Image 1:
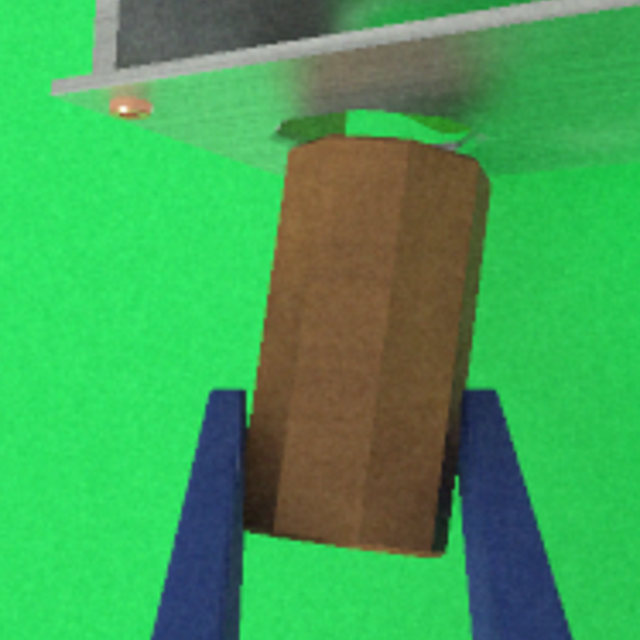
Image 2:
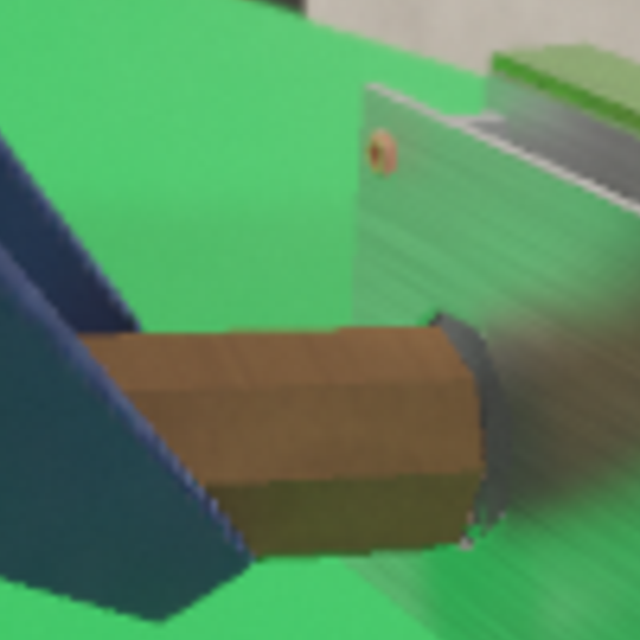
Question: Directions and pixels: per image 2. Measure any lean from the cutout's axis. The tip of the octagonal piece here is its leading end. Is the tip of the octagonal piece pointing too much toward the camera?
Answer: Yes

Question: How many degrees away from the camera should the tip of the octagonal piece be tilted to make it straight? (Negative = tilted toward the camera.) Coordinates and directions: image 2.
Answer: 2°

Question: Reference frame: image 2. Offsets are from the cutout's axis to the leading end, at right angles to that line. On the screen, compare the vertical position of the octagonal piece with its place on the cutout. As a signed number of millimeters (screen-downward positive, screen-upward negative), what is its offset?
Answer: +0.9 mm

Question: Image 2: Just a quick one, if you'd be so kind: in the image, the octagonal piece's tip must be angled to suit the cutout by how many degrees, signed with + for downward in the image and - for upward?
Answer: -5°

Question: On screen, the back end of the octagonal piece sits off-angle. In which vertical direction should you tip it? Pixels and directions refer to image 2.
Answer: Down

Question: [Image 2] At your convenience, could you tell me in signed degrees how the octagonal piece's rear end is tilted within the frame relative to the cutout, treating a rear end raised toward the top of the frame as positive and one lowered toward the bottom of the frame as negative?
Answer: +5°

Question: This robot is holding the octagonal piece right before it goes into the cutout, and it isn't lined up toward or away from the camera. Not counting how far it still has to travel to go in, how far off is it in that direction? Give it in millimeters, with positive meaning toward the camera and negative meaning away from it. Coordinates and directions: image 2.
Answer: +1.6 mm
